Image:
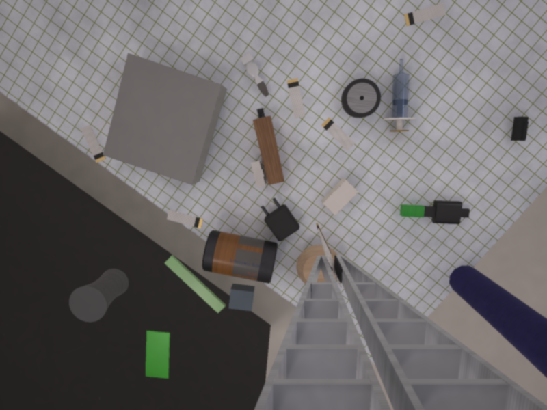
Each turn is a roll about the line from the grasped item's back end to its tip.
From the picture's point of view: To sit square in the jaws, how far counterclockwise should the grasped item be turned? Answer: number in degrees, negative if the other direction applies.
-26

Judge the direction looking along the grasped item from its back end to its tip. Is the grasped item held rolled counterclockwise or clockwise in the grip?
counterclockwise

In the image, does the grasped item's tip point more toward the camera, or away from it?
away

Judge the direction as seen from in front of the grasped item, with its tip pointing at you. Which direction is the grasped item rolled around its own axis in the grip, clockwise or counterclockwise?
clockwise

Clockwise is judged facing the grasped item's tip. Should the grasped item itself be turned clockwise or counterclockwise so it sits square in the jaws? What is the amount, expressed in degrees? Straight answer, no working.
counterclockwise, 26°
